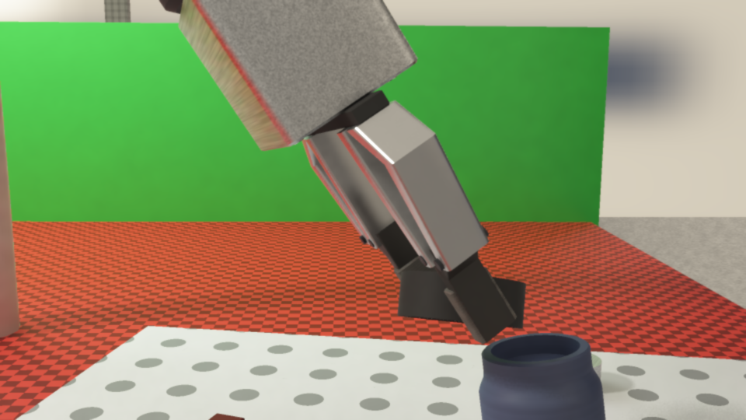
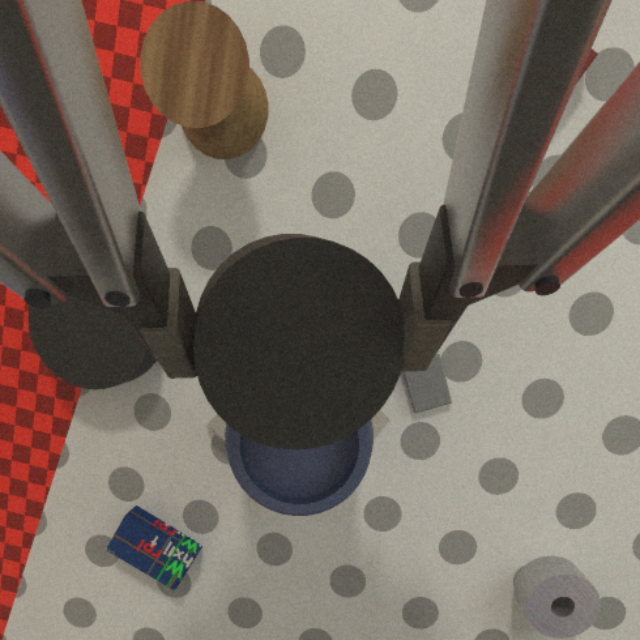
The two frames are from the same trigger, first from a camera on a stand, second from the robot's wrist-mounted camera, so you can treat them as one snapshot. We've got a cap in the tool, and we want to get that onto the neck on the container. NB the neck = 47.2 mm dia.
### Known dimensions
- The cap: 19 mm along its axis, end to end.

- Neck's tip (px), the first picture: (534, 347)
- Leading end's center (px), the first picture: (459, 322)
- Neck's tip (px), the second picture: (299, 446)
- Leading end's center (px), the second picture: (291, 335)
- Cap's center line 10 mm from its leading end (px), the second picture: (298, 343)
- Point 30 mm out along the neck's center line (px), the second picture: (300, 464)
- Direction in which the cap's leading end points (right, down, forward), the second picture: [-0.20, -0.40, 0.90]
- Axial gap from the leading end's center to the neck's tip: 18.4 mm
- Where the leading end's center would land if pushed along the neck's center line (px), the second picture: (292, 338)
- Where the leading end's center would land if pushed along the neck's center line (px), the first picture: (464, 364)

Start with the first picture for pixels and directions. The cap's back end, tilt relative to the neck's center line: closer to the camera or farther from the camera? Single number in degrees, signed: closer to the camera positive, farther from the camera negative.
-16

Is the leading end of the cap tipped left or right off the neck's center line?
Left

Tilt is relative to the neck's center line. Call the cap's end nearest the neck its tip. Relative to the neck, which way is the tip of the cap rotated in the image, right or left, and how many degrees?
Left, 11 degrees

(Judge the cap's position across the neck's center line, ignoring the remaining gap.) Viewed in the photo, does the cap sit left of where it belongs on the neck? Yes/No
Yes

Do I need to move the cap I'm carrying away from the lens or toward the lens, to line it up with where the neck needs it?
I need to move it away from the lens.

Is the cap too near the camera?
Yes

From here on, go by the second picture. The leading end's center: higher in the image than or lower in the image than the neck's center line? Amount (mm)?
34.3 mm higher
